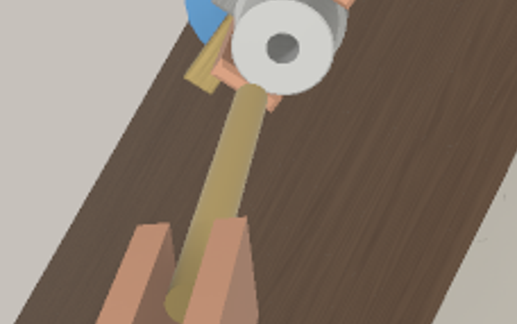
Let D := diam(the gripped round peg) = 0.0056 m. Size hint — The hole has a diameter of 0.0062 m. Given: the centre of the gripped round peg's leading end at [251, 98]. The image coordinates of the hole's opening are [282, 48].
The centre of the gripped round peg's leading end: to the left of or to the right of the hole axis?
left
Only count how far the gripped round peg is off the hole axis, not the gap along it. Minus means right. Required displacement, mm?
-2.9 mm
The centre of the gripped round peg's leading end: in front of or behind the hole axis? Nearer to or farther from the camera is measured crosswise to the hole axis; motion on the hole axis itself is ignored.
behind
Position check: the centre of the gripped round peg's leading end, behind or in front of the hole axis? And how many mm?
behind, 1.6 mm
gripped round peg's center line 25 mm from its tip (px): [231, 163]
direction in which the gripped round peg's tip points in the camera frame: [-0.07, -0.28, 0.96]
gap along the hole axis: 22.5 mm
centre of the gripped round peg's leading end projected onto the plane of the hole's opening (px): [265, 52]
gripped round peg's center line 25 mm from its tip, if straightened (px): [231, 163]
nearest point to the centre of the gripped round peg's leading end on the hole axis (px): [270, 94]
